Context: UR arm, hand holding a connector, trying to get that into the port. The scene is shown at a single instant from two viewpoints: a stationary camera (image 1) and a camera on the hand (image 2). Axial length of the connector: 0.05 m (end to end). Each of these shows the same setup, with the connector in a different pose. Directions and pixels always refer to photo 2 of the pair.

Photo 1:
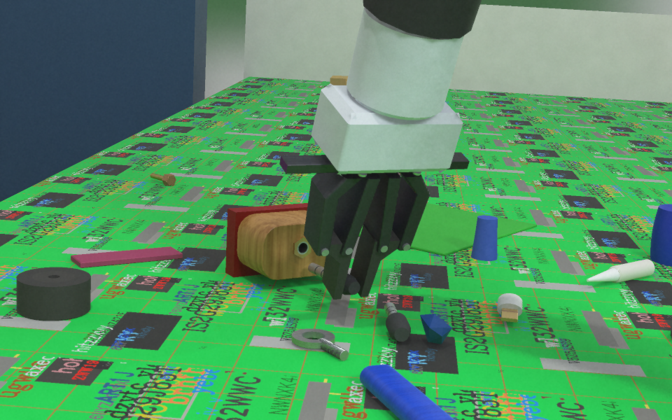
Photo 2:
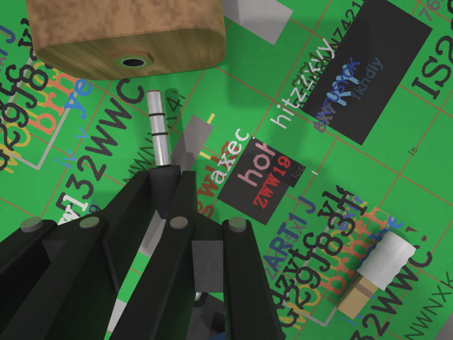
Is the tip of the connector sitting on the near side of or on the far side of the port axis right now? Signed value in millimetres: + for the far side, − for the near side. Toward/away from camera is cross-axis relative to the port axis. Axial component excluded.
+9.9
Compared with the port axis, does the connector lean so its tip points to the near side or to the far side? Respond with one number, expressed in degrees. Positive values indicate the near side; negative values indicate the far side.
0
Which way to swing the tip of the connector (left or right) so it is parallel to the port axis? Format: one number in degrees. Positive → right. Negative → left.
0
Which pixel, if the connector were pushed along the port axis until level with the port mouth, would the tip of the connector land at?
x=151, y=72
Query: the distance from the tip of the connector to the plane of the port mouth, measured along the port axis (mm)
7.3

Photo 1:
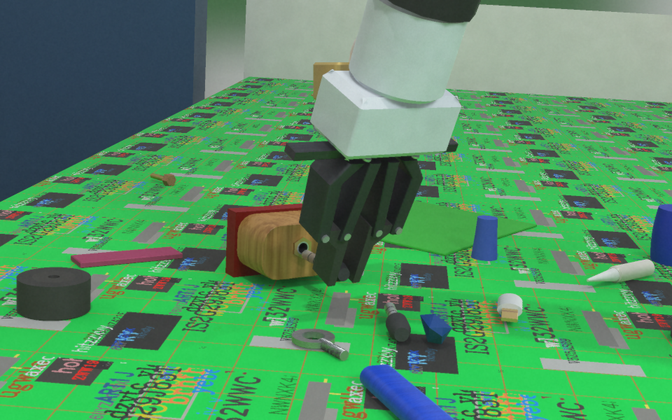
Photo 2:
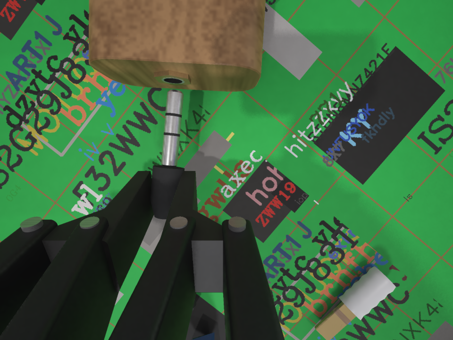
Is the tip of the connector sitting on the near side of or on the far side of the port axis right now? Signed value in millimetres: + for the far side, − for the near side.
+3.3
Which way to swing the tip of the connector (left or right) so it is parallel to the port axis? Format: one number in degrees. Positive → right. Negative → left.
-3
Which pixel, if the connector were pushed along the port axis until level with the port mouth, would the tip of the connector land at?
x=176, y=83
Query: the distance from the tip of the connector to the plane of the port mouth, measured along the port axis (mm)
2.9

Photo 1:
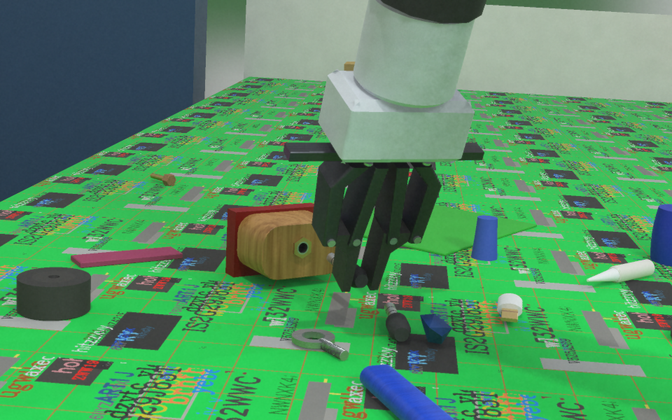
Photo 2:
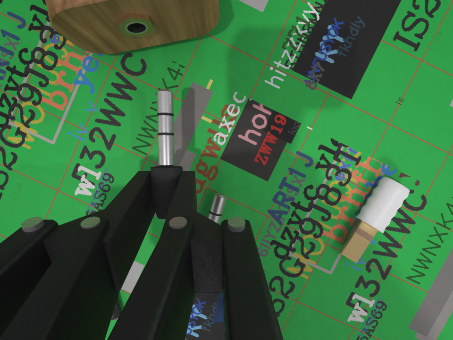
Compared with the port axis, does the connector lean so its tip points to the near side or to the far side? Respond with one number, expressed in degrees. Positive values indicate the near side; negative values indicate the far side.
+4
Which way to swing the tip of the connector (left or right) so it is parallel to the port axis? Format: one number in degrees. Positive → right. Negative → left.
-10
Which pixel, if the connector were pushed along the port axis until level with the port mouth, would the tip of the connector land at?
x=151, y=25
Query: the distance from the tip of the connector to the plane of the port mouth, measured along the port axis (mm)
24.7

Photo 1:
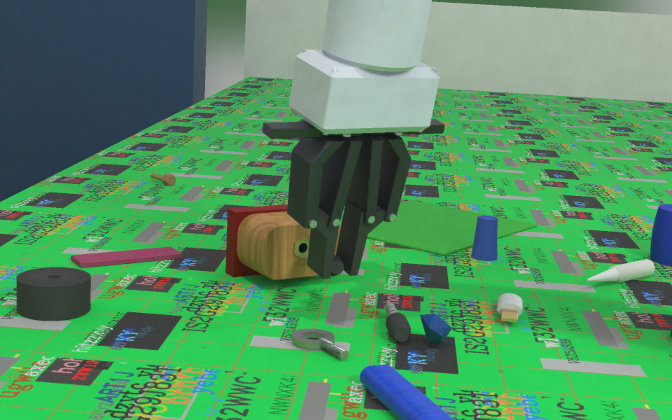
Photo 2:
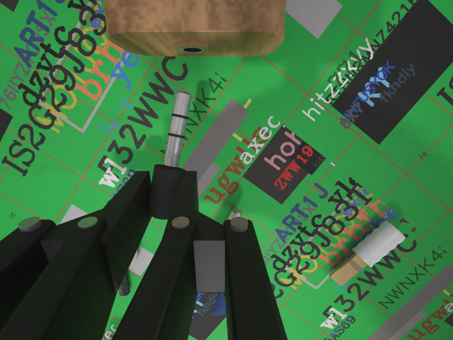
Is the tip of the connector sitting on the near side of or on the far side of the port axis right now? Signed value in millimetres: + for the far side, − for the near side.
+2.2
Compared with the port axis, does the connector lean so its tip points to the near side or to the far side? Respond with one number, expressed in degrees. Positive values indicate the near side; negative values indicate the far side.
-6
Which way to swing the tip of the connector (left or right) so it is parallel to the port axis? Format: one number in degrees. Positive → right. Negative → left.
-13
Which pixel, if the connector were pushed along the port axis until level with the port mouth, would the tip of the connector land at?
x=182, y=51
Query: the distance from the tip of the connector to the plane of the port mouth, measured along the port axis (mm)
14.7

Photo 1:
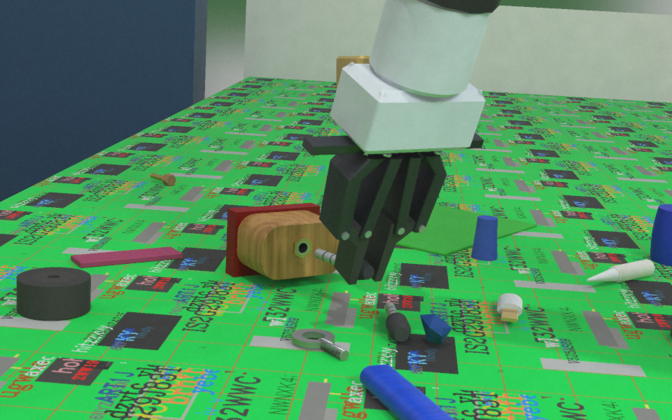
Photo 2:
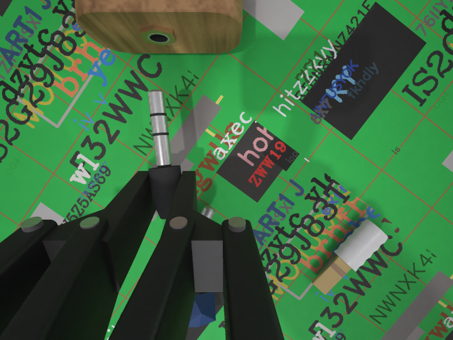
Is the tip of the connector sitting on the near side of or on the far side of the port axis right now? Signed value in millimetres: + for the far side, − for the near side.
-1.3
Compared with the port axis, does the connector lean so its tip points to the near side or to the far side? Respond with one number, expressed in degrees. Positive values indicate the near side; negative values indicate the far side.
-2
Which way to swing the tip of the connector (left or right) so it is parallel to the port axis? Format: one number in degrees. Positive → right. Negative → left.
+5
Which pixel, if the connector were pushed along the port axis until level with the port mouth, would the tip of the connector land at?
x=154, y=36
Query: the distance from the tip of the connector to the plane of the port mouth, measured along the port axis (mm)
20.4

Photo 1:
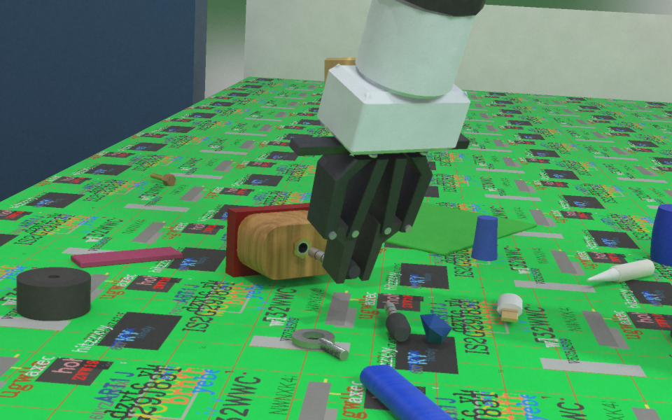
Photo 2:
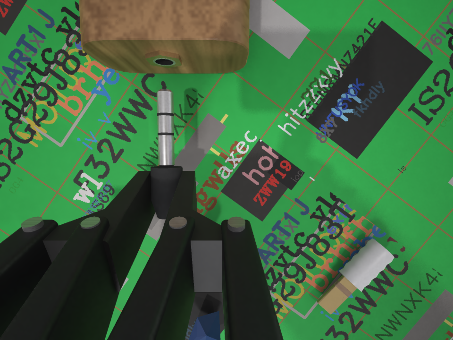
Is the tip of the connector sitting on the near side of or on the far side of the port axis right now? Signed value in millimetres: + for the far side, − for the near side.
0.0
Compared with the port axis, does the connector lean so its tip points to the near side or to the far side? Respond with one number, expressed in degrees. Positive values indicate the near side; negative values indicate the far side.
0
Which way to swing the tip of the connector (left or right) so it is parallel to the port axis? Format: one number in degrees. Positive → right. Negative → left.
0
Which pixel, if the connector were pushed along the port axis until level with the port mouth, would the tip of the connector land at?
x=164, y=62
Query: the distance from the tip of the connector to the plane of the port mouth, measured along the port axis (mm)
10.6
